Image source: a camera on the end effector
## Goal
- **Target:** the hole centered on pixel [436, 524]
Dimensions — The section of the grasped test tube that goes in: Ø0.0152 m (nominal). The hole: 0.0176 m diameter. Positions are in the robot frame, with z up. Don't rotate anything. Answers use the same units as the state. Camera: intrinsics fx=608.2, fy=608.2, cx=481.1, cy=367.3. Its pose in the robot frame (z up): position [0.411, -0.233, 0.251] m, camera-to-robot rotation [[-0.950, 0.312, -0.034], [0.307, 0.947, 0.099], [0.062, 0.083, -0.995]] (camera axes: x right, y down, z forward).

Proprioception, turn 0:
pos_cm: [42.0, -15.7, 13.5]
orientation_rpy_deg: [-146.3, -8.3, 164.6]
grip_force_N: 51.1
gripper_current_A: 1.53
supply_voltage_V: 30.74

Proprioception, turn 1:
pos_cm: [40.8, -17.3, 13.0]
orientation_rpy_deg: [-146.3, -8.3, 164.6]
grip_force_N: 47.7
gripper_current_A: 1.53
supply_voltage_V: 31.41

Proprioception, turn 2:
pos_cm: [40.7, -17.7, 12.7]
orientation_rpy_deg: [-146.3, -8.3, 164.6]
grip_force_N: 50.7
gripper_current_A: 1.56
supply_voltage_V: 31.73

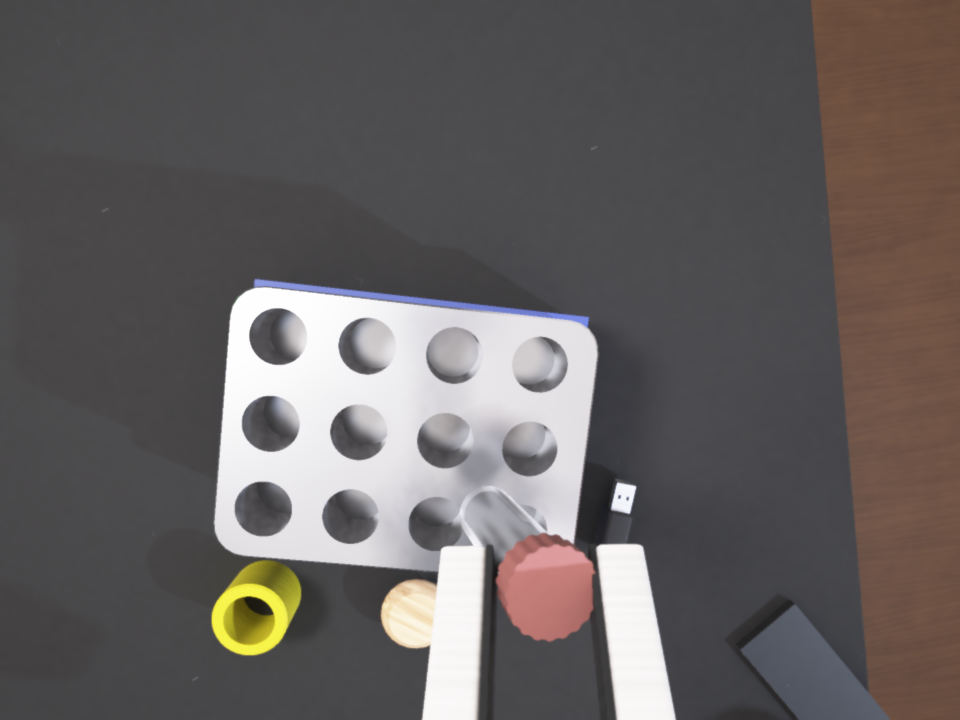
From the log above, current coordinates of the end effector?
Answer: [40.7, -17.7, 12.7]
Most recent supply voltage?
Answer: 31.73 V
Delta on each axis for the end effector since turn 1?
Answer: [-0.1, -0.4, -0.3]
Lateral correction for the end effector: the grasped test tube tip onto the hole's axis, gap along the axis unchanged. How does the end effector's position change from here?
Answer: [1.7, 0.7, 0.0]
